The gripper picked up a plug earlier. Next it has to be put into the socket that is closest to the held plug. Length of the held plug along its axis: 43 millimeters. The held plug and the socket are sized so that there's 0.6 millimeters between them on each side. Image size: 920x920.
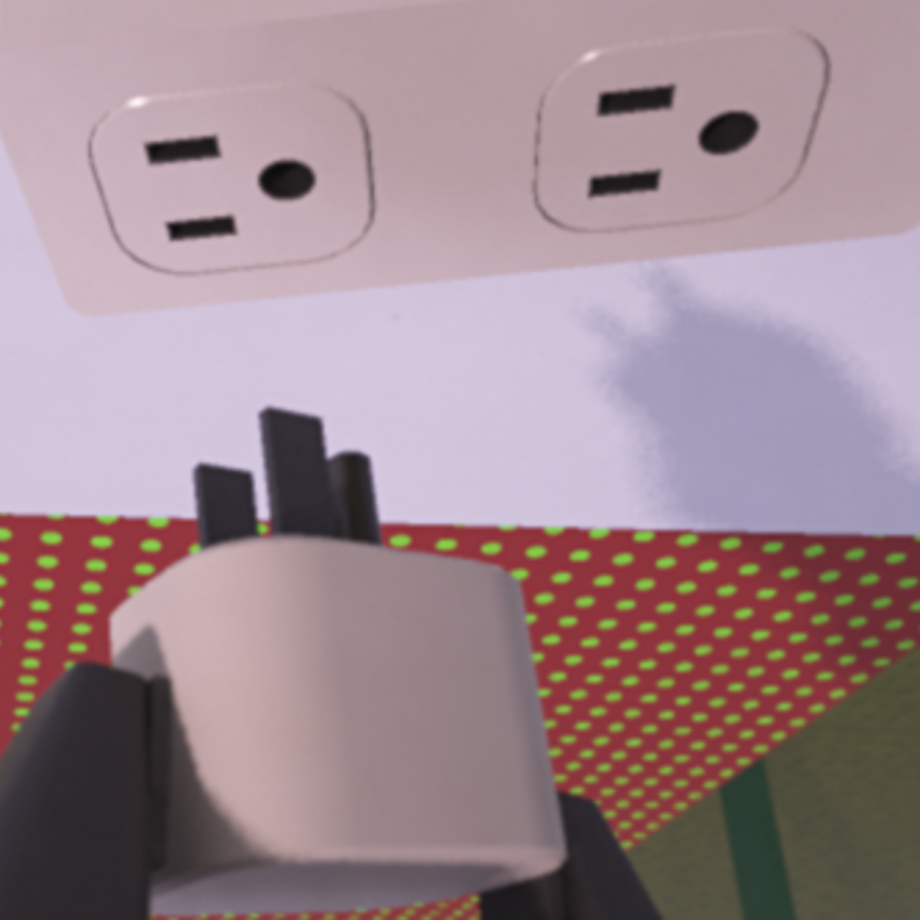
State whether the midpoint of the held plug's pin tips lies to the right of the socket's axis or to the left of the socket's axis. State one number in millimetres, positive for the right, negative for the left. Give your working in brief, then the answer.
Leading end at [299, 449], socket at [236, 186]
Gap along the axis ≈ 39.9 mm
Pushed straight in, it lands at [283, 150]
Its miss has a component of 48.6 px to the right
Scale that way ≈ 8.79 px/mm
Offset = 48.6 / 8.79 = 5.5 mm
Final answer: 5.5
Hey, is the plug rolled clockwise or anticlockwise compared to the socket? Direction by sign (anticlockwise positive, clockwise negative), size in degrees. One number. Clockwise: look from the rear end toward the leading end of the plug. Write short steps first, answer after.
Across its leading end, its midline runs from [228, 435] to [365, 461]
Matched to the socket, that would run from [217, 460] to [381, 437]
So it's rolled about 38° clockwise
Final answer: -38
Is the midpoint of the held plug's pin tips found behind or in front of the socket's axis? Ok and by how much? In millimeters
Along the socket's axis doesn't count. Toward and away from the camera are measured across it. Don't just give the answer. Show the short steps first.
Leading end at [299, 449], socket at [236, 186]
Gap along the axis ≈ 39.9 mm
Pushed straight in, it lands at [283, 150]
Its miss has a component of 33.5 px toward the viewer
Scale that way ≈ 6.42 px/mm
Offset = 33.5 / 6.42 = 5.2 mm
Final answer: in front, 5.2 mm
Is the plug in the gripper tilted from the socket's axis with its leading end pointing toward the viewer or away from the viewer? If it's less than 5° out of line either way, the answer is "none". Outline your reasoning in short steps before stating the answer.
If it were straight, the plug would be seen about 57° from end-on
It's seen about 64° from end-on
Its rear end leans 64 - 57 = 7° away from the viewer, so its leading end points toward the viewer
Final answer: toward
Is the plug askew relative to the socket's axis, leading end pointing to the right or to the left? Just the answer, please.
left
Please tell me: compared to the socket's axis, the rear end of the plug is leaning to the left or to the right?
right
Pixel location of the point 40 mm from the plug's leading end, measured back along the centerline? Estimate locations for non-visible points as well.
[346, 850]
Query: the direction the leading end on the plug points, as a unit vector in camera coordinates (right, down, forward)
[-0.11, -0.94, 0.33]
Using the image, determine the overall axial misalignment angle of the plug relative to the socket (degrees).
9°
